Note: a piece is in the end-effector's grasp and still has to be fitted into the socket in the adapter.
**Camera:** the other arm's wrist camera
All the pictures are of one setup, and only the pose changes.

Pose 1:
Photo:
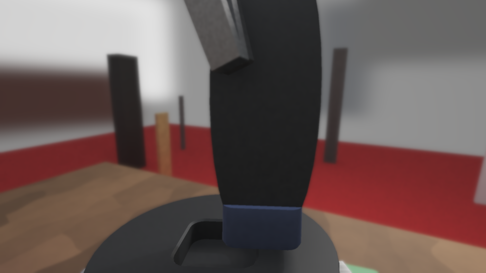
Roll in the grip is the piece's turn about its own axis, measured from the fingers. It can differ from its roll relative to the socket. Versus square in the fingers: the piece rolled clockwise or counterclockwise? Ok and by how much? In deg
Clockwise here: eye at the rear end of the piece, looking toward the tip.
30° counterclockwise
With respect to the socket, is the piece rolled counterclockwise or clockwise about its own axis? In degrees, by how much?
0°
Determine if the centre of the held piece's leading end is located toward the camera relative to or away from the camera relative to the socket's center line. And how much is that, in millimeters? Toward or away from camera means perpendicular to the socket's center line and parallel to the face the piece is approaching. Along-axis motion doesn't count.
1.1 mm toward
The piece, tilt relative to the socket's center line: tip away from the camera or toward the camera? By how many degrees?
4° toward
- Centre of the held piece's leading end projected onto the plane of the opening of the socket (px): [260, 240]

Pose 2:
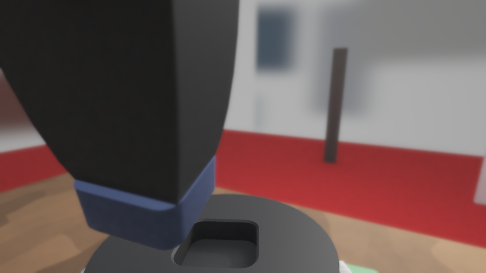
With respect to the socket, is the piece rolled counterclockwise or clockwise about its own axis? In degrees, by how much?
10° clockwise
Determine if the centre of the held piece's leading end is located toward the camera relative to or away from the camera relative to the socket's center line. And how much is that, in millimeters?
10.8 mm toward
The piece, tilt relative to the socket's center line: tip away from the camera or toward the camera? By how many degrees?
20° away

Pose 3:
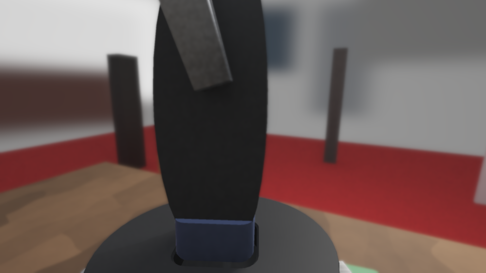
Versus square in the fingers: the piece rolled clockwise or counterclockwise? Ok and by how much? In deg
0°
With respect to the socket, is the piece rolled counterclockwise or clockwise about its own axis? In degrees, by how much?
0°
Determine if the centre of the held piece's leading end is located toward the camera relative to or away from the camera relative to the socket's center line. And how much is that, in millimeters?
0.0 mm
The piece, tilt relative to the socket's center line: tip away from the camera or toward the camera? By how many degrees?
0°
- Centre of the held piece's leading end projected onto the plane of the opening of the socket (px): [219, 238]

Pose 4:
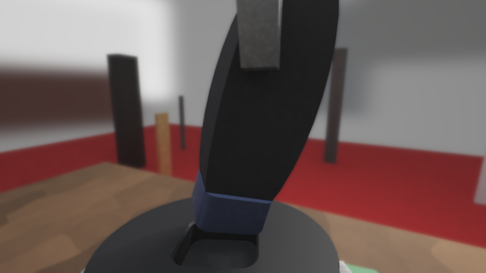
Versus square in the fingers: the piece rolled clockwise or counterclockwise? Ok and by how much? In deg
31° counterclockwise
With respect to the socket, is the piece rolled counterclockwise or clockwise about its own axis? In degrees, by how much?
21° counterclockwise
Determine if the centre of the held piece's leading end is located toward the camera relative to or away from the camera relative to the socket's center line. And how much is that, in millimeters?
5.0 mm away
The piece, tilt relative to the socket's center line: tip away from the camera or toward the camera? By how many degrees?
3° away
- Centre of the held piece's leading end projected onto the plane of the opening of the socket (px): [224, 229]
